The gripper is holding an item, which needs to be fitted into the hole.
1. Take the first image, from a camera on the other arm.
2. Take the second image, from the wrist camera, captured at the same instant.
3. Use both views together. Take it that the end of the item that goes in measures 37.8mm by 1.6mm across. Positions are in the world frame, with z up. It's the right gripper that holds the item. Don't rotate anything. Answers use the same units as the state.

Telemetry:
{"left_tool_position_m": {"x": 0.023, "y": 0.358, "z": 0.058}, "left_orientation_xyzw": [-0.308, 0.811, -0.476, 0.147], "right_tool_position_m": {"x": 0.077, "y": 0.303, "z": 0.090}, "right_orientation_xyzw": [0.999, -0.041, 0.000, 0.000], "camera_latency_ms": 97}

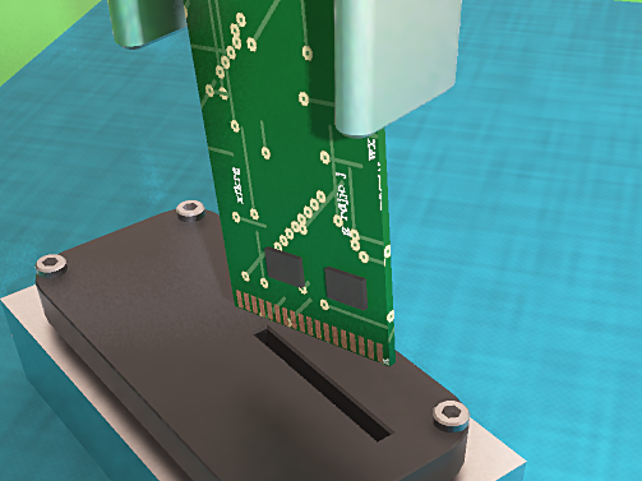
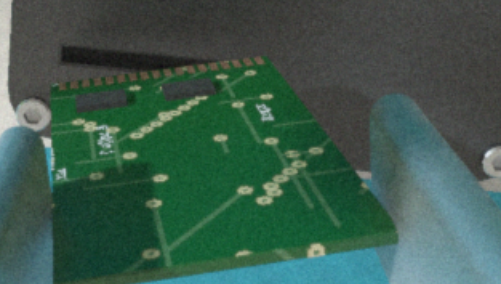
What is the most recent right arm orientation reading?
[0.999, -0.041, 0.000, 0.000]
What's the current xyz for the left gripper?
{"x": 0.023, "y": 0.358, "z": 0.058}
